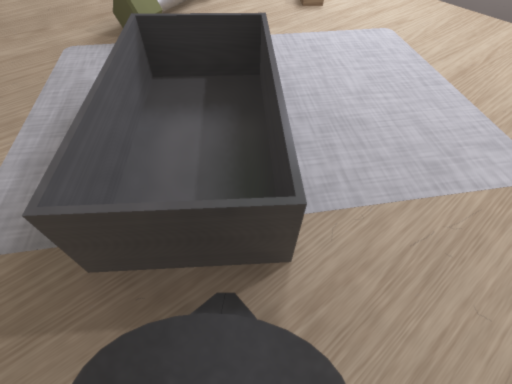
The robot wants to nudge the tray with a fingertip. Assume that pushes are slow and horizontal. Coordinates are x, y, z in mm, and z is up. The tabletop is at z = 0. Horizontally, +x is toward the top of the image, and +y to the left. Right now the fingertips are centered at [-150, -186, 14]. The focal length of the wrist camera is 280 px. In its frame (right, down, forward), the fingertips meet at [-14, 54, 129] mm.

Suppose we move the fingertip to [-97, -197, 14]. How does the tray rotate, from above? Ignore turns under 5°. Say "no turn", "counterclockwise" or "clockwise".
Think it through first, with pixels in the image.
The push goes from [226, 308] to [250, 212].
In the image, it goes mostly up.
The center of mass is at [197, 124]. Projected to the push's height, it's at [199, 130].
The push's line passes right of the center of mass.
Pushing up, right of the center of mass, turns it counterclockwise.
Answer: counterclockwise
